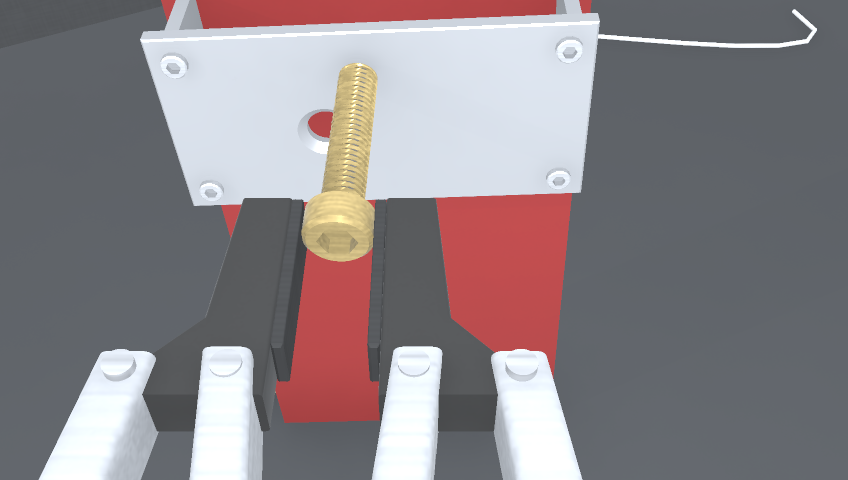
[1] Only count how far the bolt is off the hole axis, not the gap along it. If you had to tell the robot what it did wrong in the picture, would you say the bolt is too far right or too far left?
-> I'd say it's too far right.
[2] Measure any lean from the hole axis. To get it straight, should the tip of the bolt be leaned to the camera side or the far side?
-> Lean it 6.5° to the far side.
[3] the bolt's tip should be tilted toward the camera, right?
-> no
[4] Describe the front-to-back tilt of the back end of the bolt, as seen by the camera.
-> Leaning away from the camera
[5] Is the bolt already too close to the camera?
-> Yes
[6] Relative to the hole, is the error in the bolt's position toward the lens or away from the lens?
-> Toward the lens
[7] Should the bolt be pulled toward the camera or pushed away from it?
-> pushed
